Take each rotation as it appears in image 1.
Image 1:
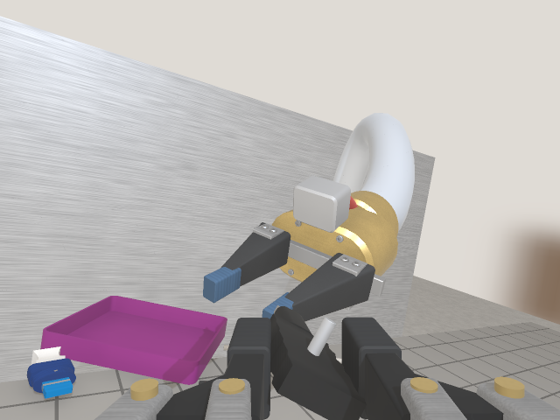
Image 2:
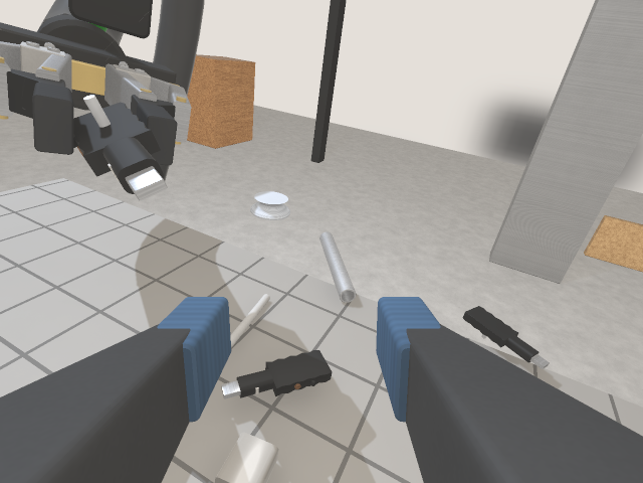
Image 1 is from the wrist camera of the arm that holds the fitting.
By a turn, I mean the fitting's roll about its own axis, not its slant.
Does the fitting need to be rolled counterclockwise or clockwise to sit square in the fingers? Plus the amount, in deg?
30° counterclockwise
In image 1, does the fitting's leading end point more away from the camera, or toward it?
away
